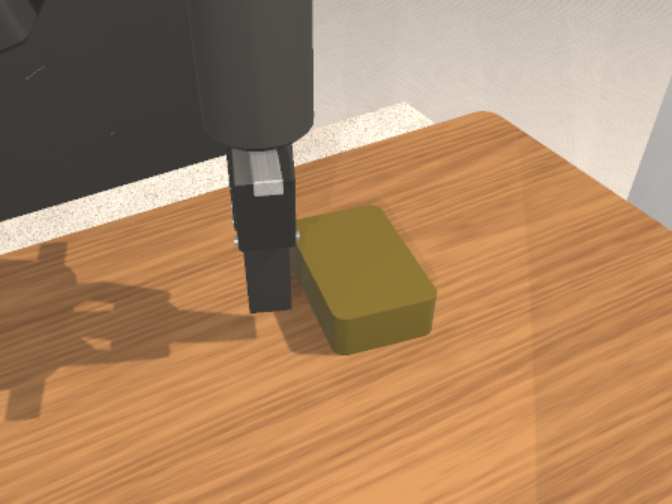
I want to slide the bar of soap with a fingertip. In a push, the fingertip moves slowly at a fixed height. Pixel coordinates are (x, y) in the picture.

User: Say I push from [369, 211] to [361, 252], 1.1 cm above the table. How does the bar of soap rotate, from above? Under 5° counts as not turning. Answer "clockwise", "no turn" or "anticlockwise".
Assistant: no turn
